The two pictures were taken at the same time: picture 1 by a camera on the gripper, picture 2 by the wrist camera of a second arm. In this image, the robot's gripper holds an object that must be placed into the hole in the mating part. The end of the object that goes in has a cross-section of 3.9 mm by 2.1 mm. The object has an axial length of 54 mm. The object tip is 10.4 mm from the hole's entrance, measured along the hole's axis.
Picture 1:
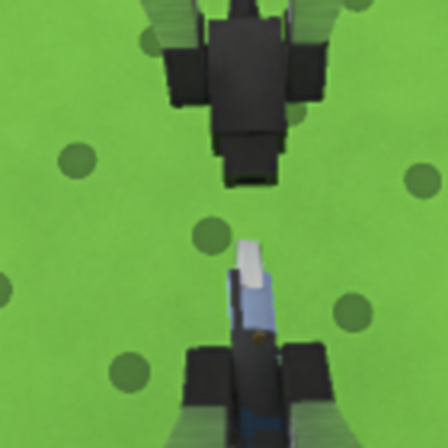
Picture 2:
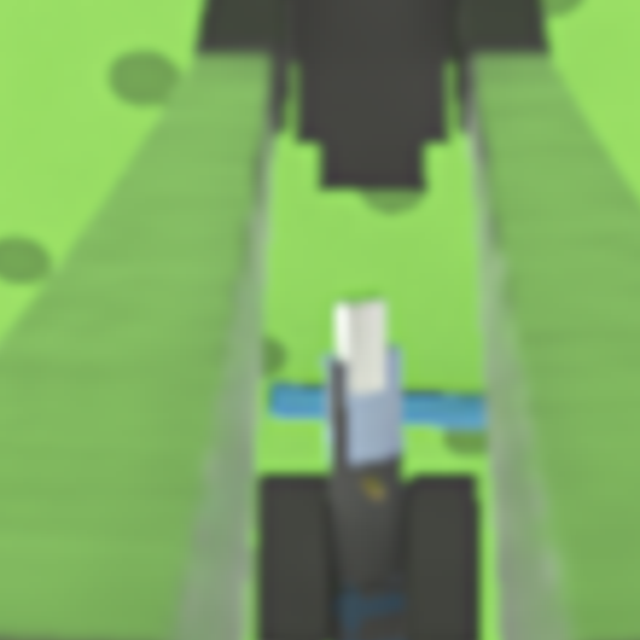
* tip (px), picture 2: (360, 298)

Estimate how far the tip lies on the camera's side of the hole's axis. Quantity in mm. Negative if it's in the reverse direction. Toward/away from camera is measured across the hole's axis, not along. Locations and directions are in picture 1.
3

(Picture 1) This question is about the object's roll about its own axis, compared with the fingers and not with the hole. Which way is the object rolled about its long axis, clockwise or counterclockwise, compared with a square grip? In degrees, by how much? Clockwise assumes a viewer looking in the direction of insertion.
Hard to tell from this view: somewhere between 24° clockwise and 18° counterclockwise. A closer look or another angle would help.

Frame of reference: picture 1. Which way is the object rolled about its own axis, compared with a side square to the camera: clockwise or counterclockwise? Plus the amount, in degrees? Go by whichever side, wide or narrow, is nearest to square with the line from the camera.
Can't tell exactly from this view: somewhere between 46° clockwise and 5° counterclockwise. I'd look again from closer, or from another side.

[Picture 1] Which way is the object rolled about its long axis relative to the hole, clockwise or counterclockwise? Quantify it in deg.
Hard to tell from this view: probably between 38° clockwise and 4° counterclockwise. I'd look again from closer, or from another side.
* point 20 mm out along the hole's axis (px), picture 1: (256, 318)
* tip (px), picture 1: (247, 245)

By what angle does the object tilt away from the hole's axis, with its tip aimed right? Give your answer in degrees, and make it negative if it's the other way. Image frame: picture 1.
-1
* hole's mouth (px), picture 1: (250, 180)
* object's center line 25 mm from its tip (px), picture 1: (259, 411)
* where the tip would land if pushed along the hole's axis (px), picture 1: (244, 173)
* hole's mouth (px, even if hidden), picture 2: (372, 171)
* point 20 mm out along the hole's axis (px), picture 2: (372, 364)
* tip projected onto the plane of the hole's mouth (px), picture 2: (360, 193)
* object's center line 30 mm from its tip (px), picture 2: (371, 622)

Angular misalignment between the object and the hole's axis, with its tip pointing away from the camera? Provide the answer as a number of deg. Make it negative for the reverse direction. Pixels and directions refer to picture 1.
17

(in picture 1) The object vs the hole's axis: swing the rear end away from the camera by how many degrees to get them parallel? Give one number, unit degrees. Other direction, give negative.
17

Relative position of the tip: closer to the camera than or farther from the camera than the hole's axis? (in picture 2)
closer
